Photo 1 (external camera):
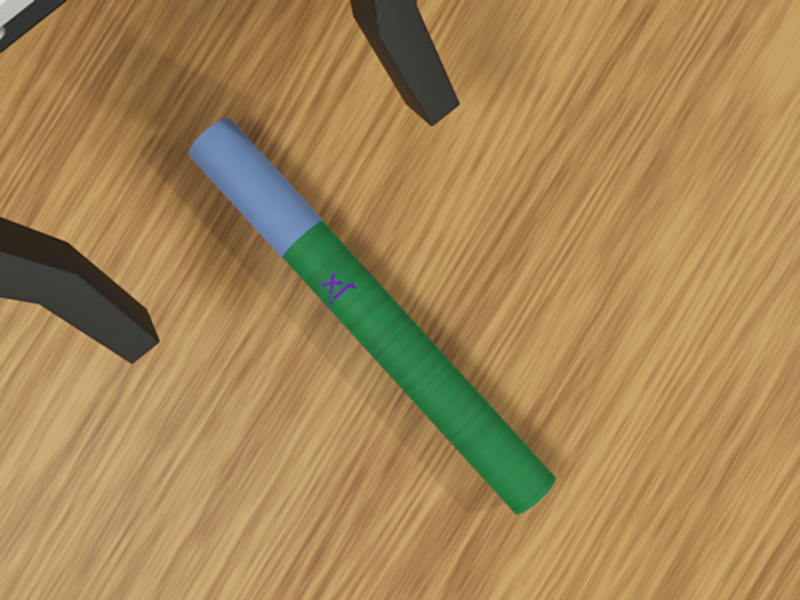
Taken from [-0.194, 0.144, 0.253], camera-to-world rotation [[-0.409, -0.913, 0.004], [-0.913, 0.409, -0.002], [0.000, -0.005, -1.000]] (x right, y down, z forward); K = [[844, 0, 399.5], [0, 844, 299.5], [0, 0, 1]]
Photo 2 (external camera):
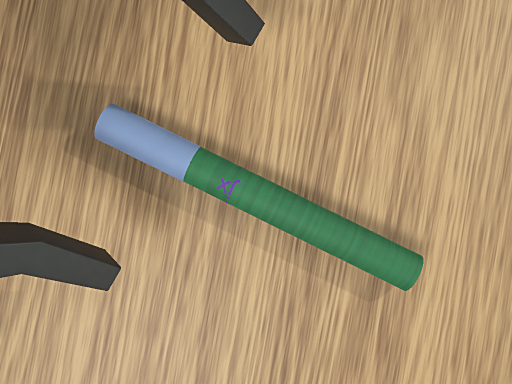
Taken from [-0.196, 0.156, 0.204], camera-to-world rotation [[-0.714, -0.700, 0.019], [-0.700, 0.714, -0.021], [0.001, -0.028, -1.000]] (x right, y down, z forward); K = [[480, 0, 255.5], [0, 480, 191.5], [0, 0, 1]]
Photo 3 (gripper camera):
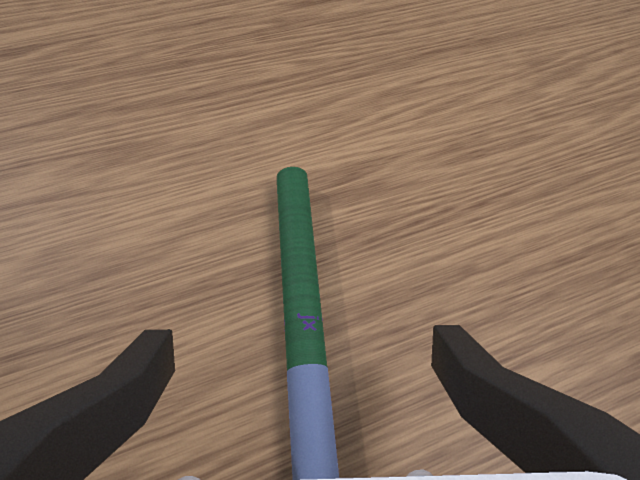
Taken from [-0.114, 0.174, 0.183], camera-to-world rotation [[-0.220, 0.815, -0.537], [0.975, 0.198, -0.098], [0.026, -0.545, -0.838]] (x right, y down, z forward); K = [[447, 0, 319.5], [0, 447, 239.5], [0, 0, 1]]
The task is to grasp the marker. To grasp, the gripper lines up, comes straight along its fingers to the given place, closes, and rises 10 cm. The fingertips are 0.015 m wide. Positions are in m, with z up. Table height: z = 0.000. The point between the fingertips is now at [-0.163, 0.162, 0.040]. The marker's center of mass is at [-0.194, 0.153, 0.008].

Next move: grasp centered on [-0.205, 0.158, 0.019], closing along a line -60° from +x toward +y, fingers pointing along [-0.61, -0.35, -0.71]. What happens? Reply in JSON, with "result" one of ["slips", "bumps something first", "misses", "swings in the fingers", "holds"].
{"result": "slips"}
